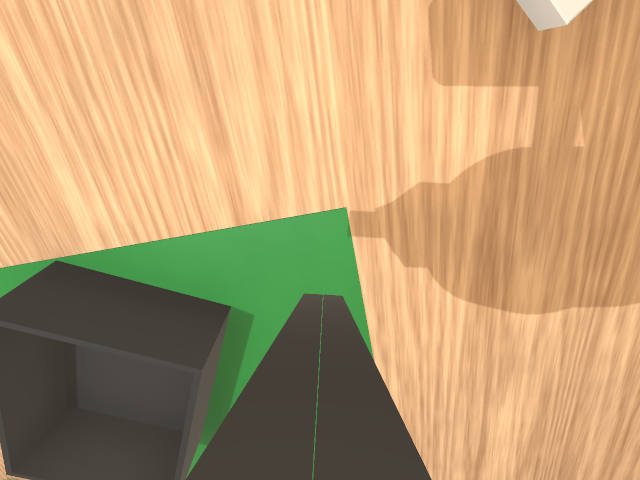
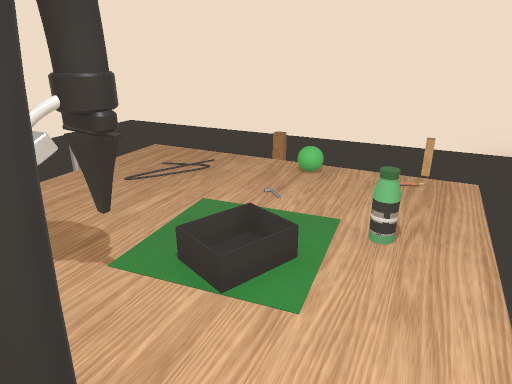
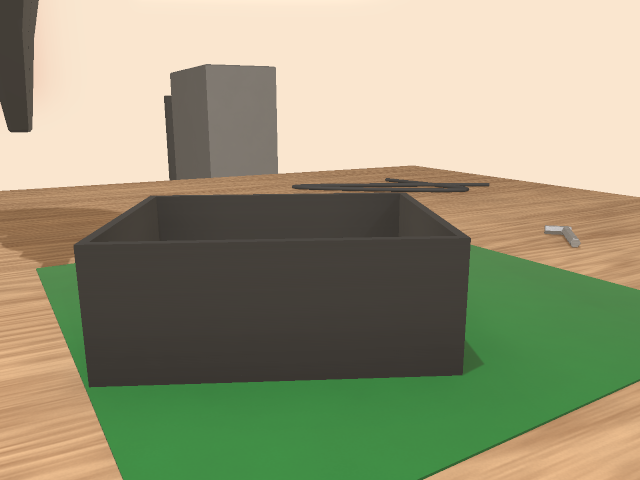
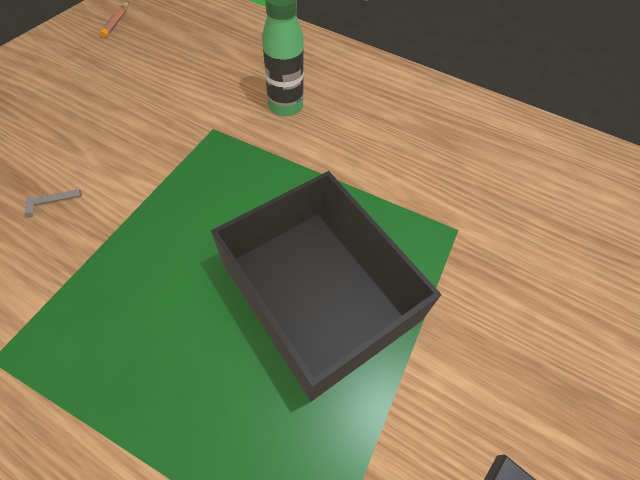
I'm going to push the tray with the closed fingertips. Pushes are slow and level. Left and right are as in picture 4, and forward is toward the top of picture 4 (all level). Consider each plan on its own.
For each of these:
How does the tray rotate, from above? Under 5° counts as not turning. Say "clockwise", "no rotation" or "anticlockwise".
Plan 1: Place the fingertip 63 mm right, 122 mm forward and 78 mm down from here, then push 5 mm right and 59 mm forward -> anticlockwise
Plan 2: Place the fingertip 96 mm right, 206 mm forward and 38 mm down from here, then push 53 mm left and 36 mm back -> clockwise
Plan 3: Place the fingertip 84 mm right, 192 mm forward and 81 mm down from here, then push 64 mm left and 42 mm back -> clockwise
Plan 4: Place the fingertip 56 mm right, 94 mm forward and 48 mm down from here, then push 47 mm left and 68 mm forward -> no rotation
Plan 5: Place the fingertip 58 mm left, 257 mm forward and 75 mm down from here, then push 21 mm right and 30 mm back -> no rotation
